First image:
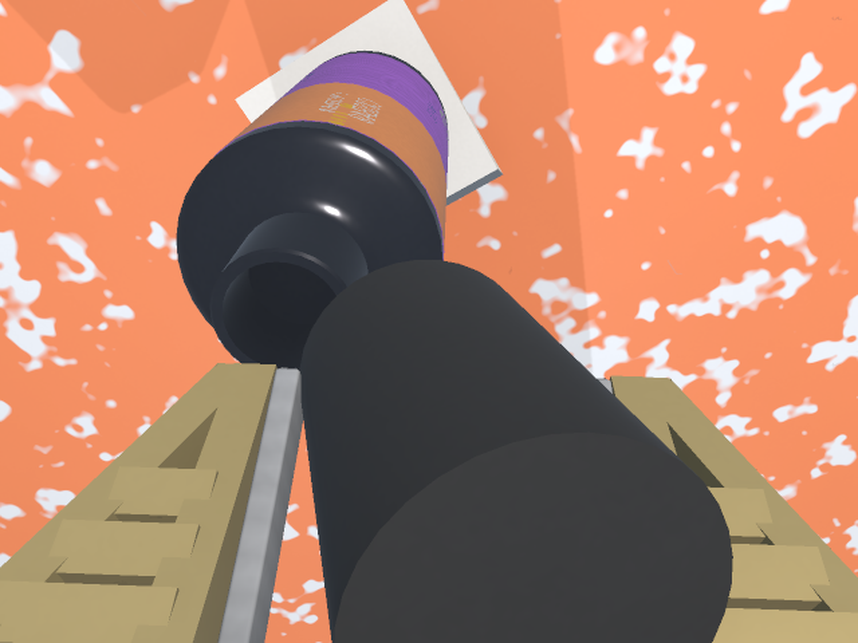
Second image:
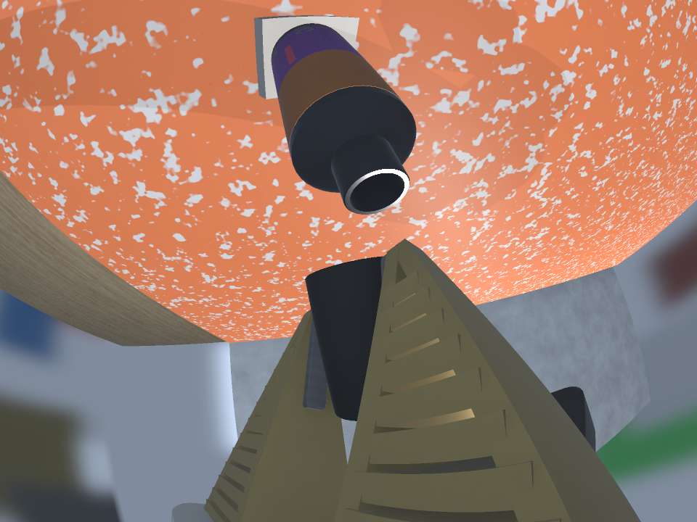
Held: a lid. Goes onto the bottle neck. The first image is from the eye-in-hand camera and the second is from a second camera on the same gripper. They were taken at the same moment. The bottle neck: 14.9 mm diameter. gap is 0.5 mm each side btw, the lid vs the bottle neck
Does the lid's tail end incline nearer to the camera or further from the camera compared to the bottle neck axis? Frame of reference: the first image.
nearer

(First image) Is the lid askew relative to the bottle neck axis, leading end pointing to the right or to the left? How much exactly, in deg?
left, 12°

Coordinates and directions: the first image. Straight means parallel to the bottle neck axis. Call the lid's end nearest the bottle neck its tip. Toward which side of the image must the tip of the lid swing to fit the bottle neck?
Right

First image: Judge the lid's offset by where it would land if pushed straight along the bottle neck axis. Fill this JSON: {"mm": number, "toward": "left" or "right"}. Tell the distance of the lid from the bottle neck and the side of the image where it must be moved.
{"mm": 14, "toward": "left"}

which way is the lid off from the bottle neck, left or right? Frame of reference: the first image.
right
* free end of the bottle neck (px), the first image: (283, 318)
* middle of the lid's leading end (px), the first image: (419, 373)
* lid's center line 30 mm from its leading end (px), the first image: (540, 613)
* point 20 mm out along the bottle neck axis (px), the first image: (227, 436)
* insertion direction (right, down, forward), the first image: [0.03, -0.45, 0.89]
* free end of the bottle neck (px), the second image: (377, 193)
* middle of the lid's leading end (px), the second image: (351, 269)
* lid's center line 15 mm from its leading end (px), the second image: (365, 335)
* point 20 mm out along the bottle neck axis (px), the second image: (414, 278)
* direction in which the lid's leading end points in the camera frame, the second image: [-0.21, -0.96, 0.17]
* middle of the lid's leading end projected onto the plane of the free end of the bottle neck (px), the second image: (339, 231)
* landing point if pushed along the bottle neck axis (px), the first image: (424, 320)

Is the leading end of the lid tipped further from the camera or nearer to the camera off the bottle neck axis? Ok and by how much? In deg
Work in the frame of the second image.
nearer, 14°

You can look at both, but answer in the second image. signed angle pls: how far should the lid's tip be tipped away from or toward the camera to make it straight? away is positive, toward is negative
+14°
